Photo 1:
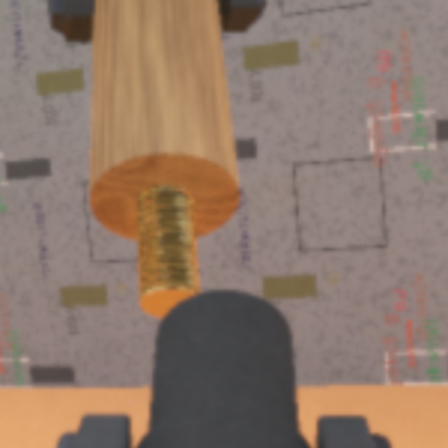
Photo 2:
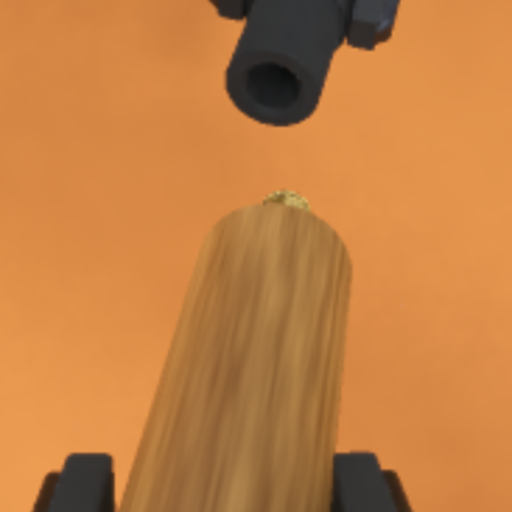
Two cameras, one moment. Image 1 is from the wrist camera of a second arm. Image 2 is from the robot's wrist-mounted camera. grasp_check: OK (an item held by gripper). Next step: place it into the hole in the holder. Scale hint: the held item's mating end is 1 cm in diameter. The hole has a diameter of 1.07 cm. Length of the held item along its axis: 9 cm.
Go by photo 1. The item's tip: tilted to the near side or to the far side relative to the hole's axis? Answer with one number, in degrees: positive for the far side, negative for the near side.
20

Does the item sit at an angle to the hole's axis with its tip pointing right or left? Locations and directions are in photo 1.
right

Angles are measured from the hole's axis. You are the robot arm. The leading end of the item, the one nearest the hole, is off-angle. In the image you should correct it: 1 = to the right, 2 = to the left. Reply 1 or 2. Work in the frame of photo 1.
2

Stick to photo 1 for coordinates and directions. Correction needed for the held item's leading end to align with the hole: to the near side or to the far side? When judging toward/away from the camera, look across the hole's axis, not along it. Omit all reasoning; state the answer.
near side

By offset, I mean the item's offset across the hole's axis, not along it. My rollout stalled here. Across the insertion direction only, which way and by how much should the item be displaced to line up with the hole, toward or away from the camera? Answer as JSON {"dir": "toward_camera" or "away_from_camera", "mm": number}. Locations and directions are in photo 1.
{"dir": "toward_camera", "mm": 10.4}
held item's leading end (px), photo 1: (169, 304)
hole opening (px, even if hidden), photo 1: (224, 340)
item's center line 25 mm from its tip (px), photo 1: (163, 178)
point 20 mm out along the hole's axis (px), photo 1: (224, 251)
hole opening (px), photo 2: (271, 90)
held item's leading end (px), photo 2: (285, 213)
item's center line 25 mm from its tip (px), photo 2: (270, 288)
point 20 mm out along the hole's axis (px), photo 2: (244, 165)
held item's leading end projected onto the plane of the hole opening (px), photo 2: (308, 139)
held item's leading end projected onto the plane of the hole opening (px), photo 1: (163, 393)
